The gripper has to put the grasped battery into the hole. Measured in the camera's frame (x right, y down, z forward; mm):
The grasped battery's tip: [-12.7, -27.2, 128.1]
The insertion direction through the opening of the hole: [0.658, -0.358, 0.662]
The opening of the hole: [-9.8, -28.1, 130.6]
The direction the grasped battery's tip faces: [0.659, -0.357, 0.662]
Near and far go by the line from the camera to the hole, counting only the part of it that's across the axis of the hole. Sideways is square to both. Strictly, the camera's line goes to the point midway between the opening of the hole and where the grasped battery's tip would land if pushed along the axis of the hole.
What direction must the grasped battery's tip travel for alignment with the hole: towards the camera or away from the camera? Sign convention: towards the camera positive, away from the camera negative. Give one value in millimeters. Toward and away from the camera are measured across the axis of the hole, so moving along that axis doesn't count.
0.3
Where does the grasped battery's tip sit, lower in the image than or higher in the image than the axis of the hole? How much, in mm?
higher, 0.6 mm
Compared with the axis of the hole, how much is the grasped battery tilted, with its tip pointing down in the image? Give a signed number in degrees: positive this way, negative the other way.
0
